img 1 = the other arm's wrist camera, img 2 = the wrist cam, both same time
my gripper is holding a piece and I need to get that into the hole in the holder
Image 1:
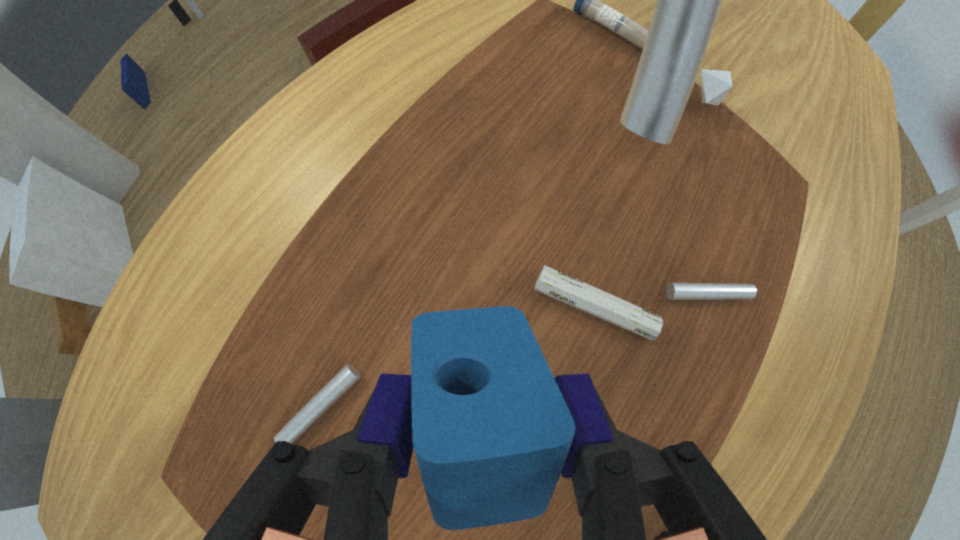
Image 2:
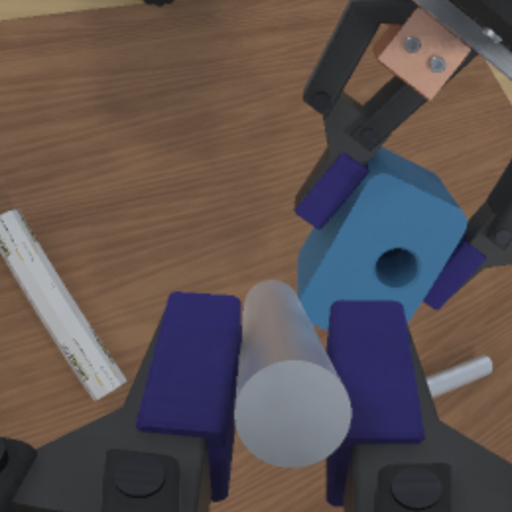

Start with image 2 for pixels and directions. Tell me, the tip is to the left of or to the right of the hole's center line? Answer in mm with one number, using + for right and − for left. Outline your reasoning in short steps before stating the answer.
Tip at [271, 306], hole at [396, 269]
Gap along the axis ≈ 50.1 mm
Pushed straight in, it lands at [279, 218]
Its miss has a component of 109.0 px left
Scale that way ≈ 3.87 px/mm
Offset = 109.0 / 3.87 = 28.2 mm
Final answer: -28.2
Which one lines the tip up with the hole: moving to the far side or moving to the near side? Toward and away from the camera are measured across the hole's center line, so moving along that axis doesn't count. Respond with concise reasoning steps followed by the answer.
Image 2: tip at [271, 306], hole at [396, 269]
Image 1: tip at [645, 130], hole at [462, 372]
Let g be the gap along the axis, d the offset away from image 2's camera, and s the offset to the right in image 2
s ≈ -28.2 mm
In image 2 it looks -0.4 mm out along the axis: 0.43 g + 0.89 d + 0.16 s = -0.4
In image 1 it looks 39.0 mm out along the axis: 0.72 g + 0.52 d - 0.46 s = 39.0
Solving: g = 50.4 mm, d = -19.7 mm
Final answer: far side
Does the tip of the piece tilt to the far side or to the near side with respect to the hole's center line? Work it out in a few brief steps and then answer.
Tip at [271, 306]
50 mm back along its center line: [283, 368]
If it were straight, that would be at [256, 485]
The difference has a component of 100.8 px to the near side
At about 6.59 px/mm, that's 100.8 / 6.59 = 15.3 mm
Its rear end leans asin(15.3 / 50) = 18° that way, so its tip points to the far side
Final answer: far side
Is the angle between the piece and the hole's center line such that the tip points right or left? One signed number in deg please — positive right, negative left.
-7
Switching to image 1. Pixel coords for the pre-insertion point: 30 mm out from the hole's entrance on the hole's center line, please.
[459, 241]
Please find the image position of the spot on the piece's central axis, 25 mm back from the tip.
[688, 5]
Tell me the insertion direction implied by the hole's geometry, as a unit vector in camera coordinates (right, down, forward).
[-0.01, 0.90, 0.44]
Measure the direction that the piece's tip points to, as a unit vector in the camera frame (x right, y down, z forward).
[-0.15, 0.72, 0.68]
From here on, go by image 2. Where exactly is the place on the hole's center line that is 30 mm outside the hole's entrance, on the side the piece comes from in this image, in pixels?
[414, 322]
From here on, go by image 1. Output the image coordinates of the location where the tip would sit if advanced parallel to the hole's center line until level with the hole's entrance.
[605, 349]
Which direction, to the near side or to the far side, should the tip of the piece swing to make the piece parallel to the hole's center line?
near side
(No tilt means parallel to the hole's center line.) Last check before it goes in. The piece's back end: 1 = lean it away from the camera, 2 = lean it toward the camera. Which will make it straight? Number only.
1
